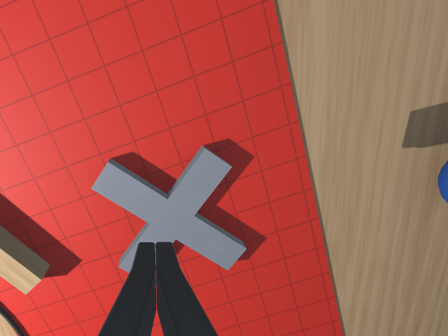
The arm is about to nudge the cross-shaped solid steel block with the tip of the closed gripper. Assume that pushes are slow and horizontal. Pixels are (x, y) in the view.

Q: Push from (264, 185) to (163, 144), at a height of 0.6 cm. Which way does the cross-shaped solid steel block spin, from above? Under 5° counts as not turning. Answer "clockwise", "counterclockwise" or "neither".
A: counterclockwise
